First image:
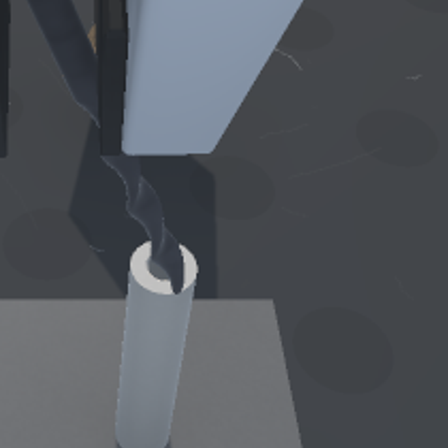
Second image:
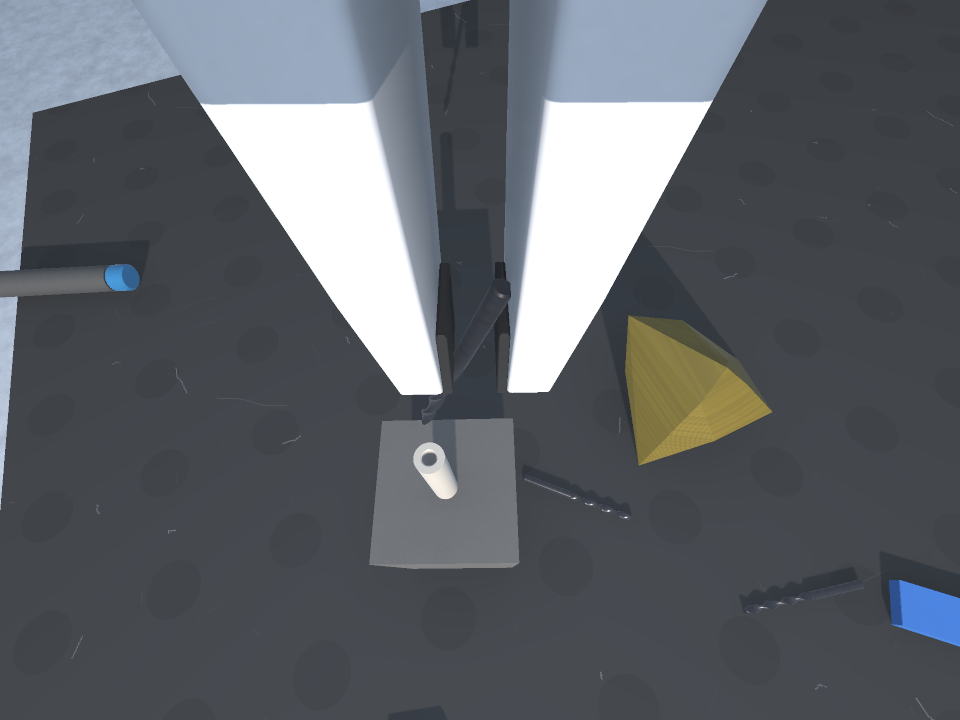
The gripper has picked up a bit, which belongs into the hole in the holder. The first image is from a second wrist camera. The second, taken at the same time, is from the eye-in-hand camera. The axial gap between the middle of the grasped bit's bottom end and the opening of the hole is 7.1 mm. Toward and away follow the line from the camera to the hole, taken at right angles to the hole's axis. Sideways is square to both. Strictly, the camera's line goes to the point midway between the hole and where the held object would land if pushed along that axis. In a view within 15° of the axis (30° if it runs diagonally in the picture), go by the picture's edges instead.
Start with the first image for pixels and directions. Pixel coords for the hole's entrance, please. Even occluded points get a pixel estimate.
(163, 266)
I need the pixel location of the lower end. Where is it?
(177, 280)
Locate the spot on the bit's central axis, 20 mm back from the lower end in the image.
(118, 151)
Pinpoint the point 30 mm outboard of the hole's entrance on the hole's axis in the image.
(191, 56)
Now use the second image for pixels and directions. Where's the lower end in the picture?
(424, 418)
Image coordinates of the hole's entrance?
(429, 457)
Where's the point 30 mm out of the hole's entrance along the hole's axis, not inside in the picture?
(404, 415)
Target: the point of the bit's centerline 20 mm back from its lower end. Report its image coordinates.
(446, 382)
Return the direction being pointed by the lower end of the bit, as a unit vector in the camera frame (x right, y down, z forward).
[-0.30, 0.44, 0.84]
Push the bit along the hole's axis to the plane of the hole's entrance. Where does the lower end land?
(429, 428)
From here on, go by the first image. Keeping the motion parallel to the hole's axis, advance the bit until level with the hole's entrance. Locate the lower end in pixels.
(171, 321)
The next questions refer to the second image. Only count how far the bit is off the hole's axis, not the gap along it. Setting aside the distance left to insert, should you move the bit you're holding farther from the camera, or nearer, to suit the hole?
Nearer
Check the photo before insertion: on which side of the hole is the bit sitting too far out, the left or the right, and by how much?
The right, 3 mm
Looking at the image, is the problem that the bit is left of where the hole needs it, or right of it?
It's right of it.
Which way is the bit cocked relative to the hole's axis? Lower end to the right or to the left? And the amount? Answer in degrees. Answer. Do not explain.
17.9 degrees left
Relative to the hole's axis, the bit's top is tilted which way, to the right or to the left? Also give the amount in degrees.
17.9 degrees right
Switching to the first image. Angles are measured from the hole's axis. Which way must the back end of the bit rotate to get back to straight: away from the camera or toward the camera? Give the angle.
Away from the camera, 5.6°
